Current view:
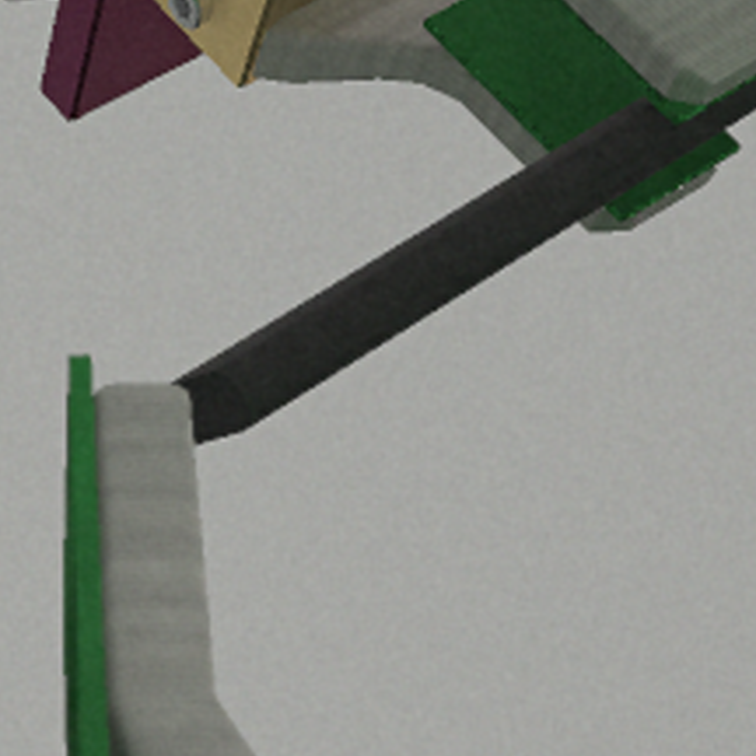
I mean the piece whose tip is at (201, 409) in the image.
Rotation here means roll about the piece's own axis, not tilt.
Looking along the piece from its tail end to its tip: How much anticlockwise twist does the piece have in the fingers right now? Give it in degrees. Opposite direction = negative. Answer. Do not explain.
28

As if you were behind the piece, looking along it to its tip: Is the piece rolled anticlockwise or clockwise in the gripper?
Anticlockwise

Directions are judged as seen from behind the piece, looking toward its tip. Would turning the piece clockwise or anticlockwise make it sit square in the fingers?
Clockwise
